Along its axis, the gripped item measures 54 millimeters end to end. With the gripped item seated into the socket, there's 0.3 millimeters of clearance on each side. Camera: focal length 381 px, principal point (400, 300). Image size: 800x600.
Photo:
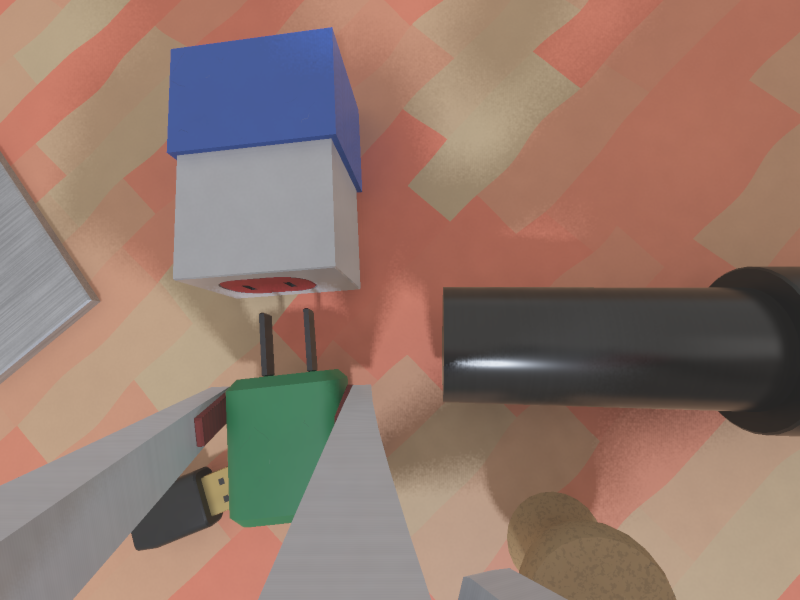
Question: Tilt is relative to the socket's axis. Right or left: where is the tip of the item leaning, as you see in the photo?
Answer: left
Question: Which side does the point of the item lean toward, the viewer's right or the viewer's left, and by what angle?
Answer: The viewer's left, 2°
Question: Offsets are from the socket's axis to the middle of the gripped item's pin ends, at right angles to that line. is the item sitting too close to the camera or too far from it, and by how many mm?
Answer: too close to the camera, 2.9 mm
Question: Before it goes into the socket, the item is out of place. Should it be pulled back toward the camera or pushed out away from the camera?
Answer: Pushed out
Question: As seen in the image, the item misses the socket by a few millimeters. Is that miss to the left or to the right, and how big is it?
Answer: To the right, 4.7 mm
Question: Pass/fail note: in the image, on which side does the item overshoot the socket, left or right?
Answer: Right
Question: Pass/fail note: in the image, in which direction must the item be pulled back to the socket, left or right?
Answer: Left
